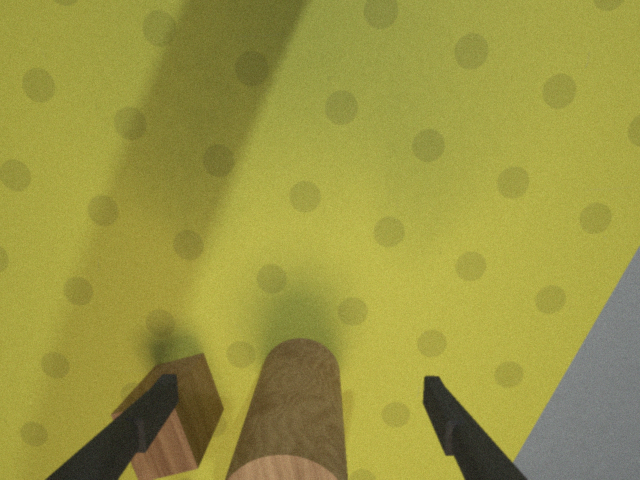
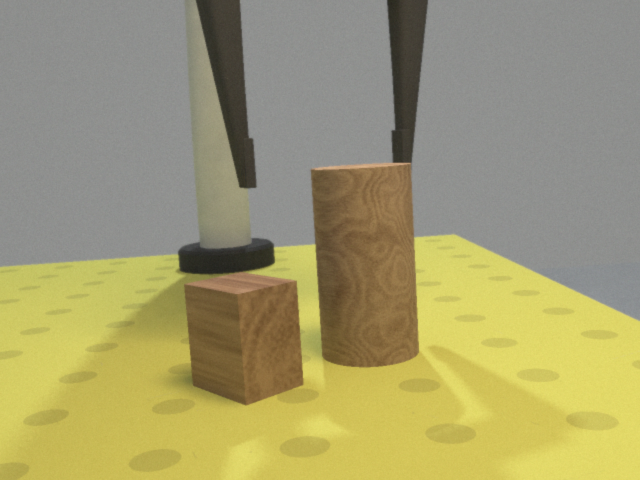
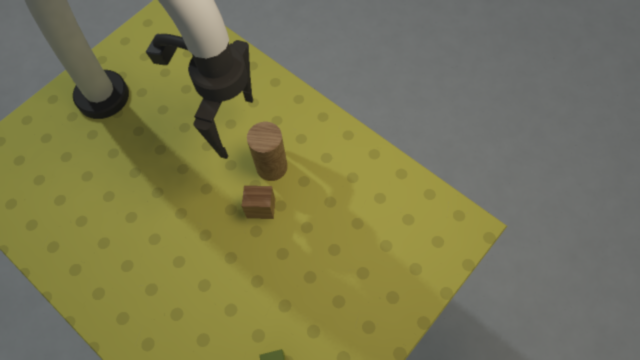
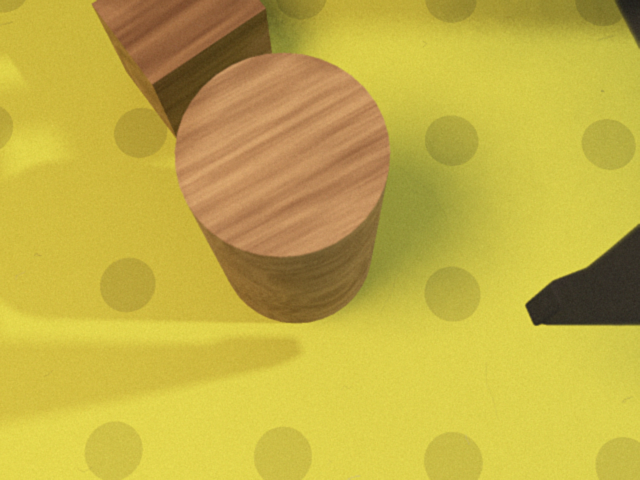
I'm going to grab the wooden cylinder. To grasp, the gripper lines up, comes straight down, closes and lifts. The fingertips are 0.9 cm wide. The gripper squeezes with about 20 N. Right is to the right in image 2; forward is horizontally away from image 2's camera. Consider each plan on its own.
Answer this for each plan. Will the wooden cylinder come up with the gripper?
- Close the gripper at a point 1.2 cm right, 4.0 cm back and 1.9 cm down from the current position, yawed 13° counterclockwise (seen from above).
Yes
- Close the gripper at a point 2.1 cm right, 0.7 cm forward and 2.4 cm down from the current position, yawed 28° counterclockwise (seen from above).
No
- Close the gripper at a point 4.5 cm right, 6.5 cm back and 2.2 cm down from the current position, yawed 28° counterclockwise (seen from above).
No
